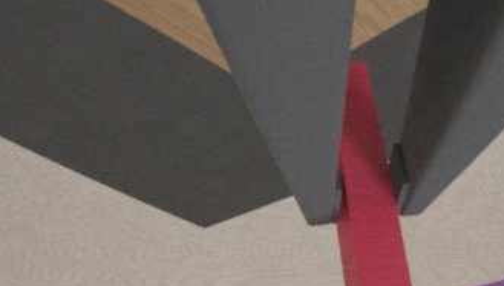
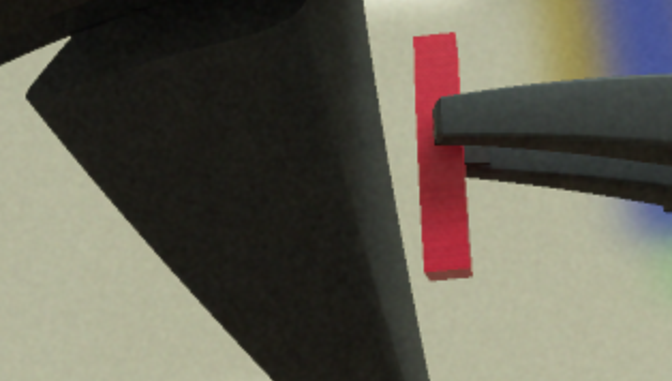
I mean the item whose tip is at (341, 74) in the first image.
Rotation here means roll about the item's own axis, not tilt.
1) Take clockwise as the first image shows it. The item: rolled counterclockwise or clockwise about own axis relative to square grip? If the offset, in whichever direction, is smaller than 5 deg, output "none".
clockwise
